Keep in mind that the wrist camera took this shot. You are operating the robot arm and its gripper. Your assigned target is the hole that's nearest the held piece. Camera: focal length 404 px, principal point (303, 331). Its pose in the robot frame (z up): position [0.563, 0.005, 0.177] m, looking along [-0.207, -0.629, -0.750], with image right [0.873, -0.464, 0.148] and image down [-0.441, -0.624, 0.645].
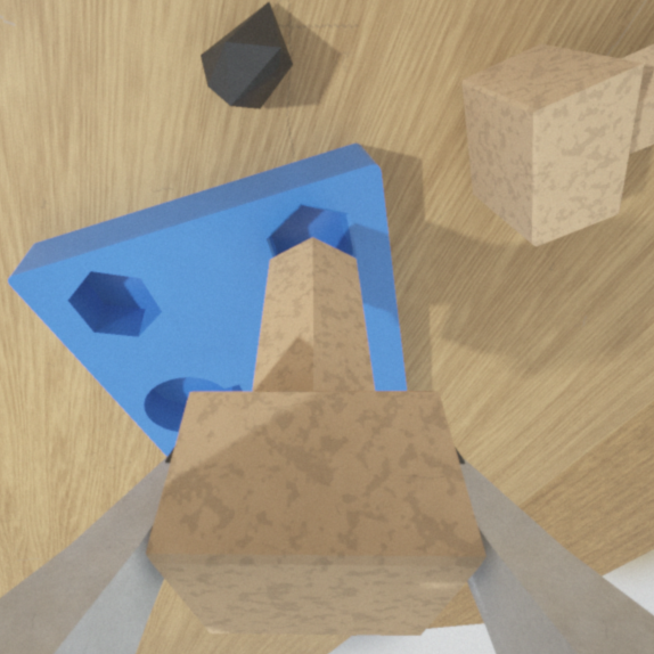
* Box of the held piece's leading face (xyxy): [274, 241, 352, 309]
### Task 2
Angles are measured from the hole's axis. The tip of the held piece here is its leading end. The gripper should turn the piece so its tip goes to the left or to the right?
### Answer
So the tip goes to the left.
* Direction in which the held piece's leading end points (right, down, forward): [0.01, -0.69, 0.73]
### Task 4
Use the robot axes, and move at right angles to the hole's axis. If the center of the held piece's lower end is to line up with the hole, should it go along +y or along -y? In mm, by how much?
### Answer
+y, 0.6 mm
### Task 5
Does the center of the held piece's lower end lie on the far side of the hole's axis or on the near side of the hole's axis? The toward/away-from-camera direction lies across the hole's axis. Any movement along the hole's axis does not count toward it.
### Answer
Far side
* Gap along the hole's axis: 18.3 mm
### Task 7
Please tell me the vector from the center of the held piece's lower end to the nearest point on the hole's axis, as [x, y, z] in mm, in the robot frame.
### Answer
[3.8, 0.6, 0.0]
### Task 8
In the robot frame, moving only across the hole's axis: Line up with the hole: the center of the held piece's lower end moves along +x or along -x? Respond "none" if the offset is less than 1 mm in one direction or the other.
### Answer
+x
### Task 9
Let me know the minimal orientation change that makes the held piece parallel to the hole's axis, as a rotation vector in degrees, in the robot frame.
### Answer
[2, 9, 0]
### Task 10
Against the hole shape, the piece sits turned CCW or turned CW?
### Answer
CW
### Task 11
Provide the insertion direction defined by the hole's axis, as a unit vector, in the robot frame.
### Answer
[0.00, 0.00, -1.00]
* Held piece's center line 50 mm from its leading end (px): (313, 382)
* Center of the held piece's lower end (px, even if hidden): (313, 277)
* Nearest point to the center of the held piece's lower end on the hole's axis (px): (321, 271)
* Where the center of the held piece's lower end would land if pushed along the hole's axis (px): (305, 252)
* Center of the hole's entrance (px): (313, 247)
